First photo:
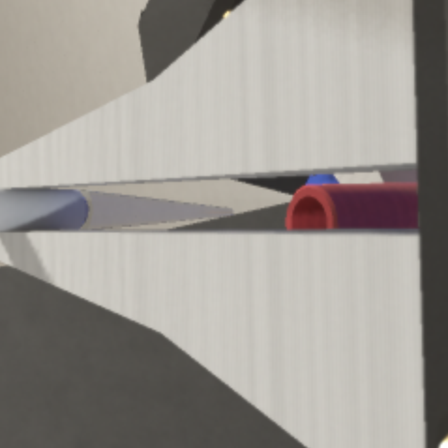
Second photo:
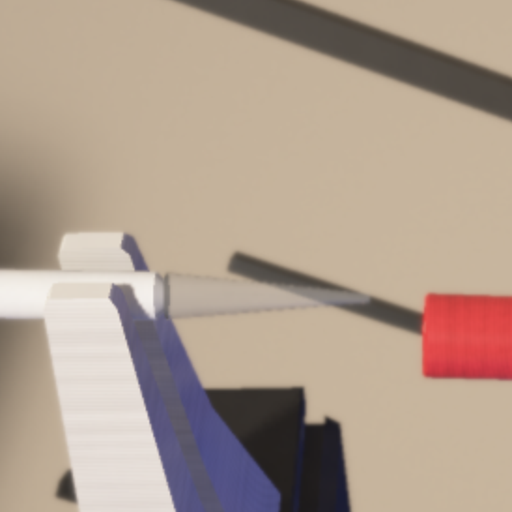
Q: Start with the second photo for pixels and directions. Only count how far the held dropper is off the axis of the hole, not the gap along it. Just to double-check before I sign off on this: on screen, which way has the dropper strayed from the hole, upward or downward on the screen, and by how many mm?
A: Upward, 4 mm
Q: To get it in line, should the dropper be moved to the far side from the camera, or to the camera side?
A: To the far side from the camera, 7 mm.
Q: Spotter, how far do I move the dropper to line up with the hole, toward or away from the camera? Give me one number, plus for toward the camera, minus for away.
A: -7 mm
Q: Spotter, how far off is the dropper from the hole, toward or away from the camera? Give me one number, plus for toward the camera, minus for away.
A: +7 mm
